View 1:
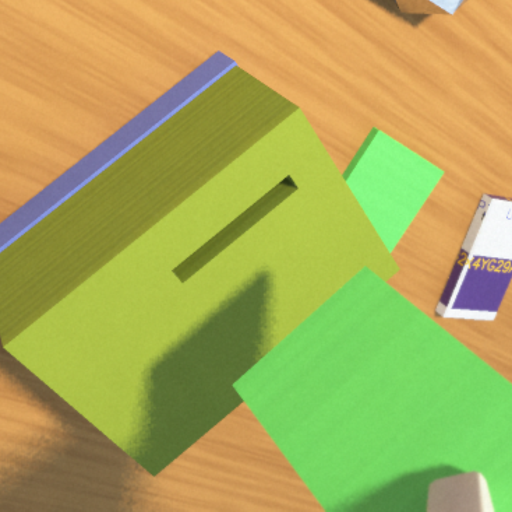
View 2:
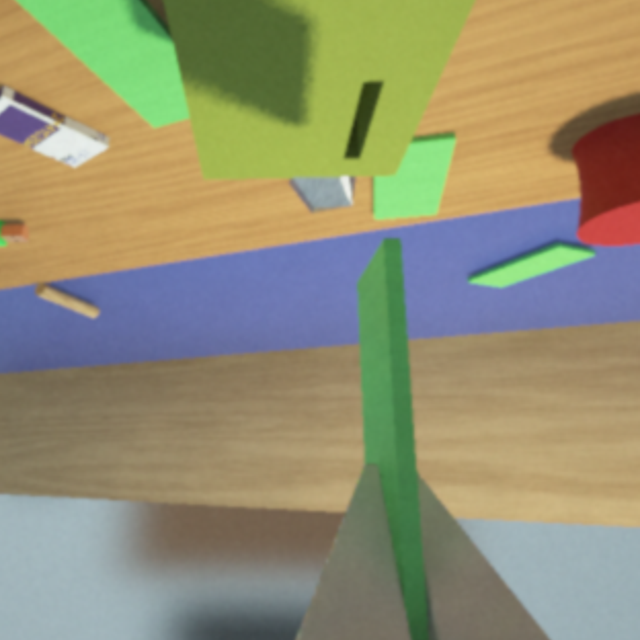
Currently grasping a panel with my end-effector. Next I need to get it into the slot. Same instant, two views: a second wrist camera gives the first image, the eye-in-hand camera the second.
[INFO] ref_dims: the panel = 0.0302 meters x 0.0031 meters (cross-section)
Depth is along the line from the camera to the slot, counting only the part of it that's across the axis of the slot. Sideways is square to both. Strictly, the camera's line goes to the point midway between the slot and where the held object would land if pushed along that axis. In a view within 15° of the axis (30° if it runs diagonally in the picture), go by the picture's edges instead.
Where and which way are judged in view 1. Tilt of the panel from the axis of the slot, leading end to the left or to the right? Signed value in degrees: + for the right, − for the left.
-3

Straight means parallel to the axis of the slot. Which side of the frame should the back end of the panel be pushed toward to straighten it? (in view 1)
Left

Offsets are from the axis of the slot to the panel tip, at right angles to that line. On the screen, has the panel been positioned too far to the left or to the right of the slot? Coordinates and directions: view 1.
It has been positioned too far to the left.
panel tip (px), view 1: x=303, y=329
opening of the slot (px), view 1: x=235, y=229
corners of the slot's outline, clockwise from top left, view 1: x=171, y=270, x=289, y=174, x=298, y=188, x=182, y=283
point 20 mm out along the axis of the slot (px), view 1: x=277, y=275
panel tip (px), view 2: x=376, y=262
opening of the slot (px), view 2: x=361, y=124
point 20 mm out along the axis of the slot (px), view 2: x=368, y=202
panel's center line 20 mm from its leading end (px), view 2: x=381, y=361
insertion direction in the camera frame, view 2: [0.01, -0.94, 0.35]
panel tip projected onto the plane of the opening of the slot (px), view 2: x=363, y=117
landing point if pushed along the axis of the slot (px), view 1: x=225, y=237

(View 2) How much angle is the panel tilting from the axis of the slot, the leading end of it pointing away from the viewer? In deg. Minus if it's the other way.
-2
